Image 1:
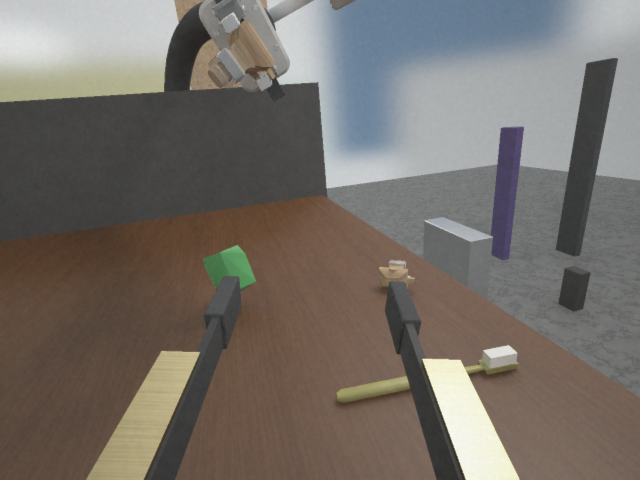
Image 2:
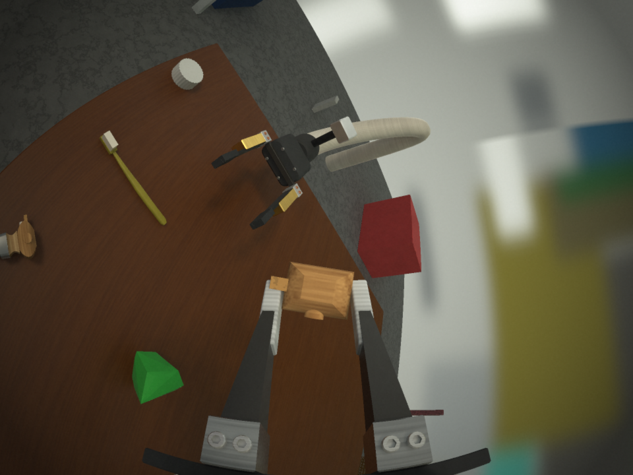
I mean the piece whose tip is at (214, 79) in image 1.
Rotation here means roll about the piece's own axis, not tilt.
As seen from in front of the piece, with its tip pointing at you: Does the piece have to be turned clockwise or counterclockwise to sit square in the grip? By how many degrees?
clockwise, 9 deg
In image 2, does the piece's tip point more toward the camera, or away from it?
away
